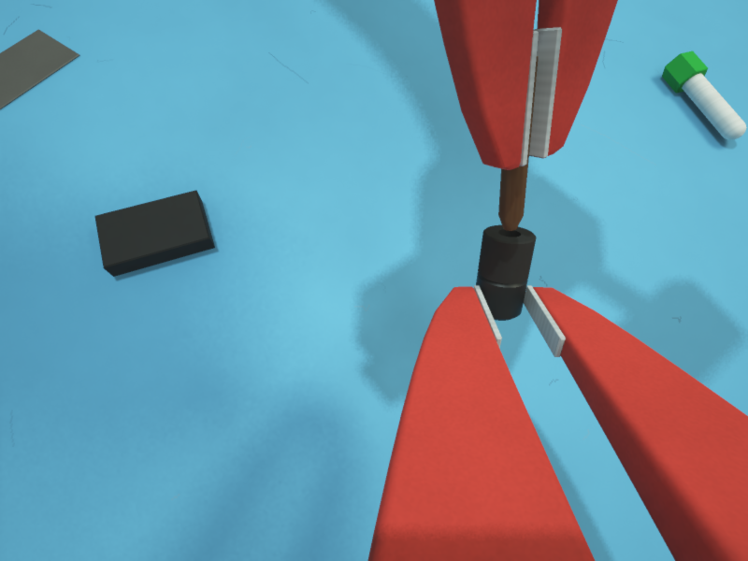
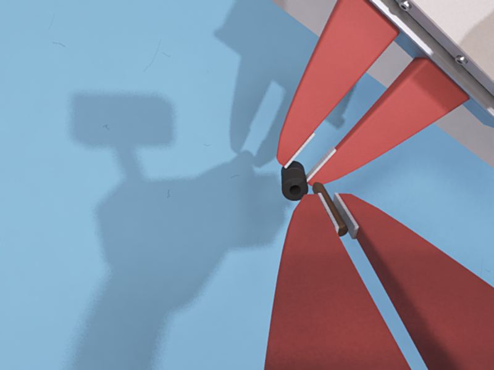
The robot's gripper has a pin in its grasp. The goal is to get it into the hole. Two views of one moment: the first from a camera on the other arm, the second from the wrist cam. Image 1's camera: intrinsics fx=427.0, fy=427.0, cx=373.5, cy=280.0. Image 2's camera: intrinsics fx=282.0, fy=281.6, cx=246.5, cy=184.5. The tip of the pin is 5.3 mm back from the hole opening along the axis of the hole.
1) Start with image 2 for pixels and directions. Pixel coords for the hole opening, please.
(295, 190)
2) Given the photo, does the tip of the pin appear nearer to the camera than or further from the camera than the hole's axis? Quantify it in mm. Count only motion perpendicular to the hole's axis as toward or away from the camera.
nearer, 3.8 mm
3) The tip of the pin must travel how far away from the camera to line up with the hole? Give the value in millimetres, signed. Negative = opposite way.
3.8
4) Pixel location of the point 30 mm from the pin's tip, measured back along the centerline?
(335, 220)
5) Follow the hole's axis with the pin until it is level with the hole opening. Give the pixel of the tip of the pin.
(314, 179)
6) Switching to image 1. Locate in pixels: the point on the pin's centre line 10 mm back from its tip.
(512, 187)
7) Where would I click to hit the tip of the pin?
(509, 228)
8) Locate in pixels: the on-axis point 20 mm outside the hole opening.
(522, 156)
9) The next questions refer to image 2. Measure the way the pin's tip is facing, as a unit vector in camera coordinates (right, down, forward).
[-0.03, -0.48, 0.88]
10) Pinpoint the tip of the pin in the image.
(316, 184)
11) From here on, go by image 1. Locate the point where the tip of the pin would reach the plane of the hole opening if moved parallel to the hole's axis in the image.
(506, 248)
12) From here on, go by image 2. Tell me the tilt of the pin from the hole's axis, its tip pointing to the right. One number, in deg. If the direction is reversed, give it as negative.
-7
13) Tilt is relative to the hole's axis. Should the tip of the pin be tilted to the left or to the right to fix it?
The tip should be tilted to the right.
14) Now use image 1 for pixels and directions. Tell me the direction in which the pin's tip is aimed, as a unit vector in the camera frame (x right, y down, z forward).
[0.09, 0.86, 0.51]
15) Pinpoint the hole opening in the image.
(509, 233)
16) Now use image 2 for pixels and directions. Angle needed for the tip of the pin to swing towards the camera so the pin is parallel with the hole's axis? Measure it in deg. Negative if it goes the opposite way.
-2
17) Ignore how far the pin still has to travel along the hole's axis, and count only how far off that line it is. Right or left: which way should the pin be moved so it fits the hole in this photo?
left
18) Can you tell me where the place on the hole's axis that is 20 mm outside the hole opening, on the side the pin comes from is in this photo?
(297, 211)
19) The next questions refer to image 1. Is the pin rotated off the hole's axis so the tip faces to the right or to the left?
right
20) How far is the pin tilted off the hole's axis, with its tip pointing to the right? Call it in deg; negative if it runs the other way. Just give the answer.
5
